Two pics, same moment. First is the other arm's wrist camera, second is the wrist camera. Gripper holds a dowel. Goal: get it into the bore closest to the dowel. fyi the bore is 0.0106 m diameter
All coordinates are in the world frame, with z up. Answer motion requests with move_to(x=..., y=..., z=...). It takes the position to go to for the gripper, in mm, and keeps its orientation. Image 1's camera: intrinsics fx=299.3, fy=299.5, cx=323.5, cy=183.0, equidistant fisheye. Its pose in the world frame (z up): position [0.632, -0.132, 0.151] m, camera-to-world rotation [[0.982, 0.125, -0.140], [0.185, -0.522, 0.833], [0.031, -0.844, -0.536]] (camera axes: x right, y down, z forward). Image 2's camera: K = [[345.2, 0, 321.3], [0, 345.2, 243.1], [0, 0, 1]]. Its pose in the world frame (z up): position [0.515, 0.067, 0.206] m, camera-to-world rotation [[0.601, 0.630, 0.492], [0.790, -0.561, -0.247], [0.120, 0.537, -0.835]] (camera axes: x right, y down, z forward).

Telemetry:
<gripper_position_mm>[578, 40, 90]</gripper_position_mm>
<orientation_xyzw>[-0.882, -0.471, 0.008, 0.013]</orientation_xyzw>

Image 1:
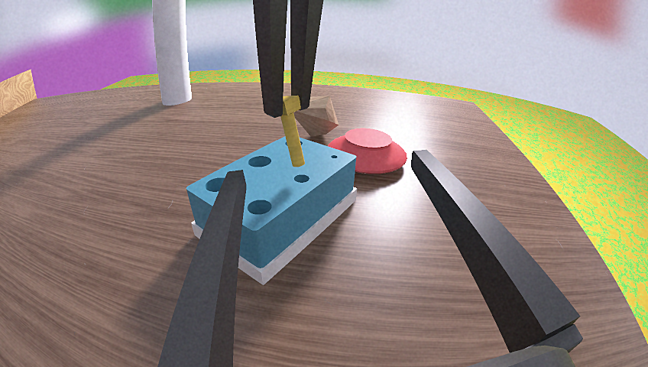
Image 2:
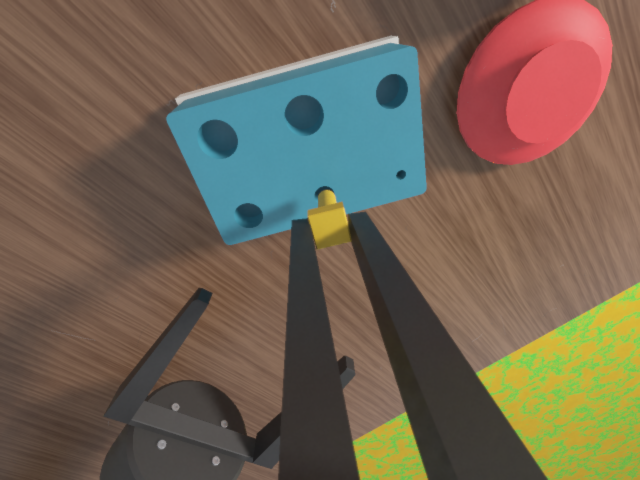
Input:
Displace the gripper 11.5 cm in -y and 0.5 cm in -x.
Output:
move_to(x=573, y=-75, z=90)
